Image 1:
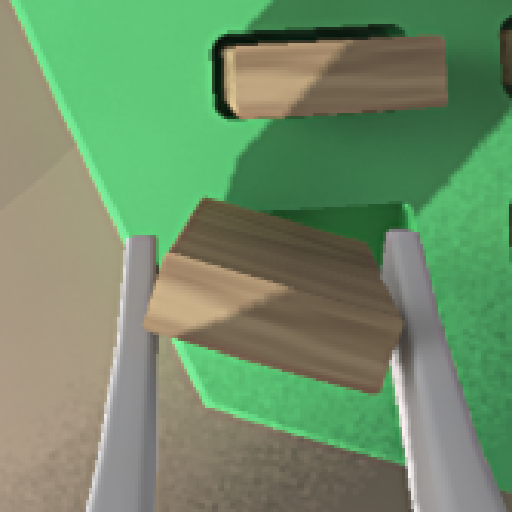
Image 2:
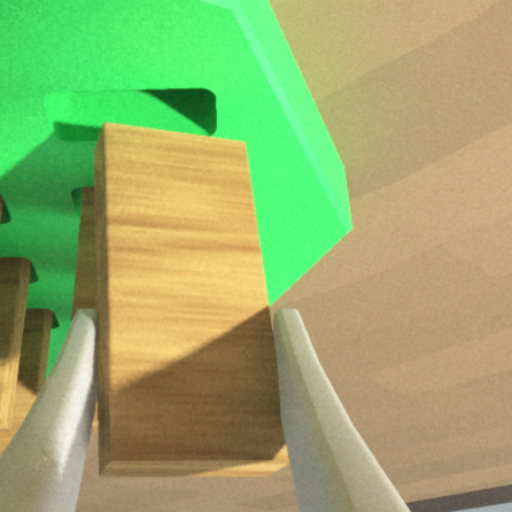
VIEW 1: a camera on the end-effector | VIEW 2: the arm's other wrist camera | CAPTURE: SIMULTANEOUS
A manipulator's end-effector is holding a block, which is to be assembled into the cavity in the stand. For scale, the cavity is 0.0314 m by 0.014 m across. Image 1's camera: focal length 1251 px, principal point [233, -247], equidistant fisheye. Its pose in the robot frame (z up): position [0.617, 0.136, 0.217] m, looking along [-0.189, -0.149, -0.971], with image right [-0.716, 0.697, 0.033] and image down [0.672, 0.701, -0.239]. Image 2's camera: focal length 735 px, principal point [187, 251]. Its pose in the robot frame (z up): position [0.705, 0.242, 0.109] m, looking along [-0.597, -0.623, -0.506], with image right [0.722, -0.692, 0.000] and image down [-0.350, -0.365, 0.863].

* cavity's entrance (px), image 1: [319, 251]
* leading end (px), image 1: [277, 248]
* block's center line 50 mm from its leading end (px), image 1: [273, 311]
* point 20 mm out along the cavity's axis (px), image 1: [333, 272]
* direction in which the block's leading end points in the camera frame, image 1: [0.04, 0.25, 0.97]
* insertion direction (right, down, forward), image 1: [-0.03, 0.24, 0.97]
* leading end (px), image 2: [170, 148]
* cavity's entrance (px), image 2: [131, 116]
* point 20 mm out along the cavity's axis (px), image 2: [127, 205]
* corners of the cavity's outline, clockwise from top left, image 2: [39, 92], [216, 87], [216, 138], [55, 142]
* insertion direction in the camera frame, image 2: [0.00, -0.86, 0.51]
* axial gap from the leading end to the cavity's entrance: 6.2 mm
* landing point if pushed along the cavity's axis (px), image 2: [170, 121]
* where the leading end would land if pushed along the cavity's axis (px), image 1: [274, 242]
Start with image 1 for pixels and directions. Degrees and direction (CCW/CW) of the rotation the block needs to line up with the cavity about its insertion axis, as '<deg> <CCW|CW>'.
19 CCW
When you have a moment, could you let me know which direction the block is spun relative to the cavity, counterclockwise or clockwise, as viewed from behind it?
Clockwise
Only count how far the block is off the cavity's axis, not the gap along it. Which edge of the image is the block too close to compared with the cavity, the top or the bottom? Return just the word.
top
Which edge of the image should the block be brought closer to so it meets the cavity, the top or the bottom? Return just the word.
bottom
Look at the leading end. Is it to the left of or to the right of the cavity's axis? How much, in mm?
left, 7.1 mm
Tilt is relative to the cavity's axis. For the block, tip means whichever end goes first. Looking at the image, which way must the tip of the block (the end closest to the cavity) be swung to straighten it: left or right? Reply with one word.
left
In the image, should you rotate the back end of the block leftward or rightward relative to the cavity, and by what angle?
Rightward, 4°
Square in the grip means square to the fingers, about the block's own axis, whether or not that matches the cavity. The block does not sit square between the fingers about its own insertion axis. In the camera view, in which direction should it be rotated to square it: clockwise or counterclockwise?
Counterclockwise
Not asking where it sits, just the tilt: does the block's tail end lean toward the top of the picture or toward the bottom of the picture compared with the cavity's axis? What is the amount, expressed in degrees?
0°
